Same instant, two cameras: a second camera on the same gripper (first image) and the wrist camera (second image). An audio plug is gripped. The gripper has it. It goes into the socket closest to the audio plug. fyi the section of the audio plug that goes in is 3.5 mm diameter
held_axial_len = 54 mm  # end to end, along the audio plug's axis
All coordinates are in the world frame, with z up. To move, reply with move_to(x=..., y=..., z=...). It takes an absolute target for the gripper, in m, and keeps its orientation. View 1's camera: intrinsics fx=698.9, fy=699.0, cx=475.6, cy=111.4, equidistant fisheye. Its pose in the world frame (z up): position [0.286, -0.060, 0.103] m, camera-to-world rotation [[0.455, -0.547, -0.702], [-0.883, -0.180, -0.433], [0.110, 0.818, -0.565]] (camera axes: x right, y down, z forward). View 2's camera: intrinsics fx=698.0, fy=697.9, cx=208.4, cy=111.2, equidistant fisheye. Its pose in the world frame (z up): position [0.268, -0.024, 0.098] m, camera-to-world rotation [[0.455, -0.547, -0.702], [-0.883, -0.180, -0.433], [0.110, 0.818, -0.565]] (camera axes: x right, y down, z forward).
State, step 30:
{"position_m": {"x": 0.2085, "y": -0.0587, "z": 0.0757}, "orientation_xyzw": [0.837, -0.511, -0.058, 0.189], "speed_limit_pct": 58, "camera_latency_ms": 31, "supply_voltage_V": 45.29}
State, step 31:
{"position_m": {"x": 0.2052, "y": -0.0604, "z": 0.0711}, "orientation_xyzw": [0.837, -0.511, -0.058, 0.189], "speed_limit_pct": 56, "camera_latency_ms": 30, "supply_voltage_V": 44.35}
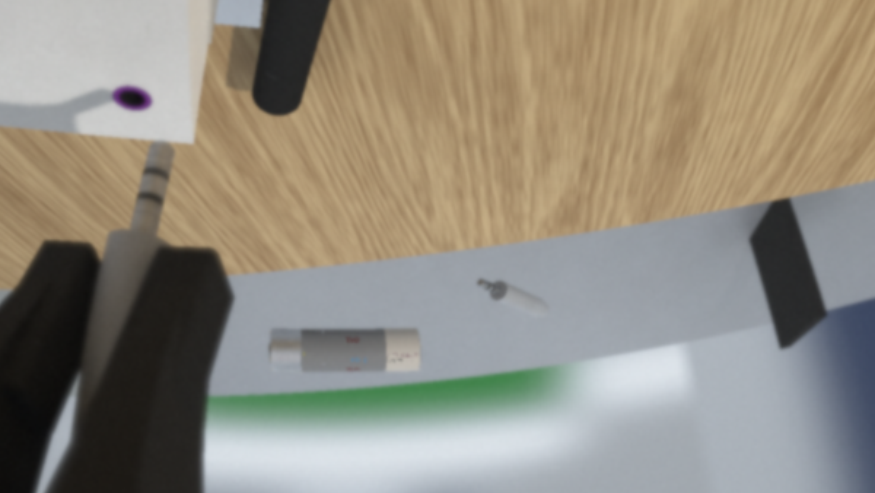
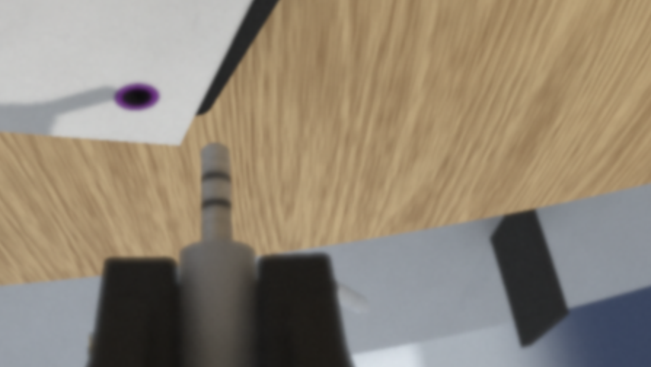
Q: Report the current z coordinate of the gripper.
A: 0.0711 m
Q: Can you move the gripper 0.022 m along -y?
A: move_to(x=0.2052, y=-0.0824, z=0.0711)
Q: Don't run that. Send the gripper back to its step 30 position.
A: move_to(x=0.2085, y=-0.0587, z=0.0757)
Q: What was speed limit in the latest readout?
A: 56%
